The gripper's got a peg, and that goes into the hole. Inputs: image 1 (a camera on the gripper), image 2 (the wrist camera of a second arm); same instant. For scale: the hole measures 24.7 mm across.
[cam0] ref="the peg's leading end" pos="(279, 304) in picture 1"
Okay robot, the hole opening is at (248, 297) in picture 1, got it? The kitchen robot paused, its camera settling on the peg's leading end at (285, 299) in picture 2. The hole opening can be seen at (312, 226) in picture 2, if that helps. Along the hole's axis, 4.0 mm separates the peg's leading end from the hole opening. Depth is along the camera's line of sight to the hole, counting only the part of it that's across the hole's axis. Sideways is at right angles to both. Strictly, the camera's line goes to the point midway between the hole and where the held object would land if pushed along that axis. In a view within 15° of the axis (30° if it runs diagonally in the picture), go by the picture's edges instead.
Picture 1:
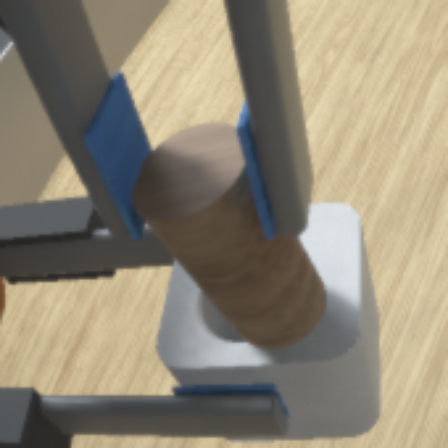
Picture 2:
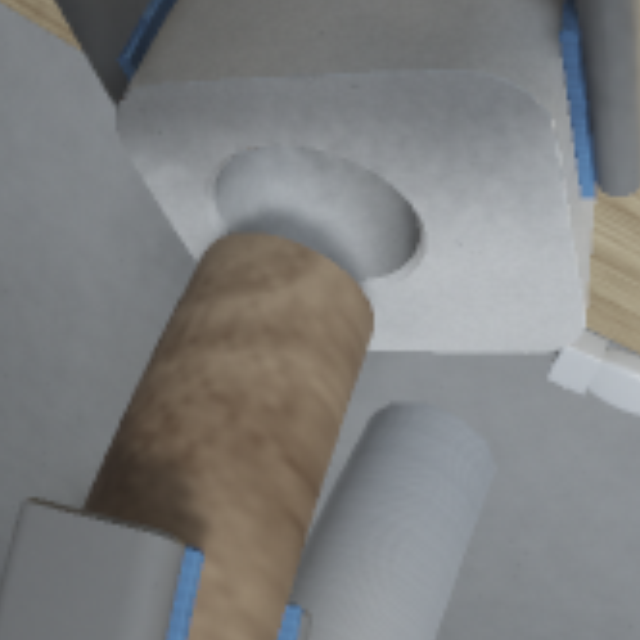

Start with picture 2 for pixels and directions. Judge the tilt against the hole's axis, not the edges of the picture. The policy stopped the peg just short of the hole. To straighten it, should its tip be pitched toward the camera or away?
Its tip should be pitched toward the camera.

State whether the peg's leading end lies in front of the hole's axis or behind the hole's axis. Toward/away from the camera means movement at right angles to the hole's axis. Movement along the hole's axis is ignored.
behind

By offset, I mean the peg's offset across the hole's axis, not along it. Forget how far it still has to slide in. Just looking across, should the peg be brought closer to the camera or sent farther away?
closer
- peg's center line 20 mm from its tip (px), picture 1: (244, 254)
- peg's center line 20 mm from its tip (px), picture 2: (227, 440)
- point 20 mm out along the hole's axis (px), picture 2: (269, 382)
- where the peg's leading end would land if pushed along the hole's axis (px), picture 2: (293, 272)
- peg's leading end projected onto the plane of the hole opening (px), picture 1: (283, 314)
